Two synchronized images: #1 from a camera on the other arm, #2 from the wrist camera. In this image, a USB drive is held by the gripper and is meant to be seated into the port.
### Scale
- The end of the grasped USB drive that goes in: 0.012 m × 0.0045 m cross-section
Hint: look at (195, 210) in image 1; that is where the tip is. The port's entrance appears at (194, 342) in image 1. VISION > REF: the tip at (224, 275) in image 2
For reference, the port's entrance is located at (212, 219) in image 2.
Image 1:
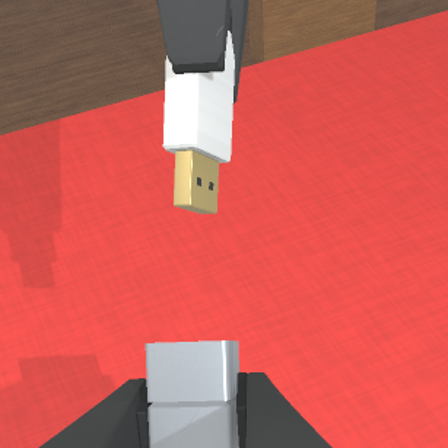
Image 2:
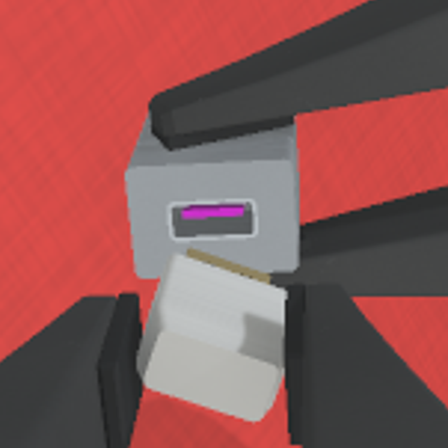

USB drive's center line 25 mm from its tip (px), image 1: (200, 96)
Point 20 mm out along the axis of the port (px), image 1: (191, 256)
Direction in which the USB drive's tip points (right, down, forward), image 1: [-0.05, 1.00, 0.08]
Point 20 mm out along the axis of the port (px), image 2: (204, 264)
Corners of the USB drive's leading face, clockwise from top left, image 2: (188, 246), (271, 274), (260, 304), (178, 276)
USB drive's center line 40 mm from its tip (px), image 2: (211, 374)
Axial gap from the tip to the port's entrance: 29.9 mm
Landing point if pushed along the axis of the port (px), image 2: (234, 207)
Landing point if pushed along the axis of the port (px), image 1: (200, 341)

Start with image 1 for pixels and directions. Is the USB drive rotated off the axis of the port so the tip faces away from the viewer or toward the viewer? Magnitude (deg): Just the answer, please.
Away, 2°

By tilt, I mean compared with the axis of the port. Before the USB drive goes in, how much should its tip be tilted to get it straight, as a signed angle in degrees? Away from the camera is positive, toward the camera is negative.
-2°

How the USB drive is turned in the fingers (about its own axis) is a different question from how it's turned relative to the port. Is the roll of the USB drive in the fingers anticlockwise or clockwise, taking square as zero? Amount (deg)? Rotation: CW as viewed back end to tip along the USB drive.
Clockwise, 23°

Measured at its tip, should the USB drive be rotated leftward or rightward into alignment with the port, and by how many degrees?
Rightward, 4°

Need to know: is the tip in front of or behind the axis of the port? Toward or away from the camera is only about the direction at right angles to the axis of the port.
In front

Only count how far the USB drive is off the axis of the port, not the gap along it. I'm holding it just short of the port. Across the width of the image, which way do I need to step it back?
To the left.

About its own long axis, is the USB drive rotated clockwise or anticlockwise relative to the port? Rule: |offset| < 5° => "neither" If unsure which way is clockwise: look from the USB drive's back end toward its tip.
Clockwise
